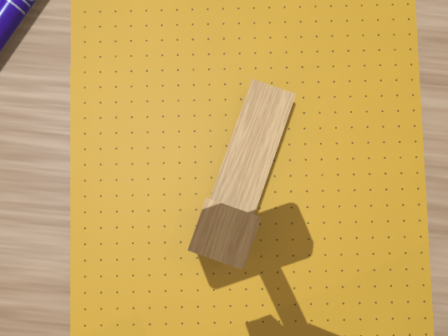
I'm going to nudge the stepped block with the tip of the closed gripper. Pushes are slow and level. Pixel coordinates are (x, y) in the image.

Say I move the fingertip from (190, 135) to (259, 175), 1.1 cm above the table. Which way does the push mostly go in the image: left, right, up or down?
right

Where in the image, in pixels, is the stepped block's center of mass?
(236, 193)

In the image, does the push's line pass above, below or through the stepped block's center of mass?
Above it

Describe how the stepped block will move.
It slides, and turns clockwise by about 40° (seen from above).
